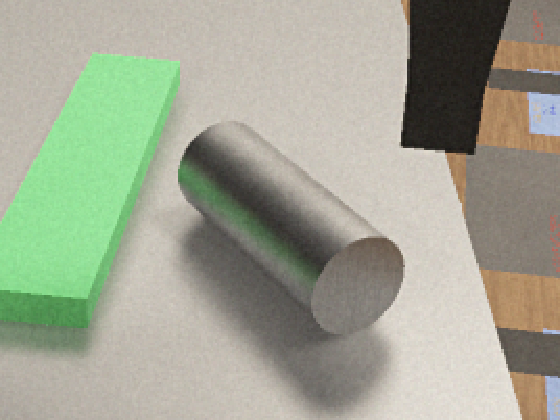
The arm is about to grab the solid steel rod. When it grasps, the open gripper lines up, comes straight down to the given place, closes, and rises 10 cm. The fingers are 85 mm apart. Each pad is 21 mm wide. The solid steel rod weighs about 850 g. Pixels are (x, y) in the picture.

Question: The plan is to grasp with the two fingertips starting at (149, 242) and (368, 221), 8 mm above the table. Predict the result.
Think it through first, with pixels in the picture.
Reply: Way in: clear.
The fingers overlap it by 30 mm from their tips.
Width at the pads: 43 mm
Once gripped, the pads press on it about 15° from head-on.
Weight: about 850 g
Center of mass: (284, 221), 13 mm horizontally from the middle of where it's gripped
That's more twist than the pads can resist.
Answer: It swings in the fingers, since they grip too far from its center of mass.
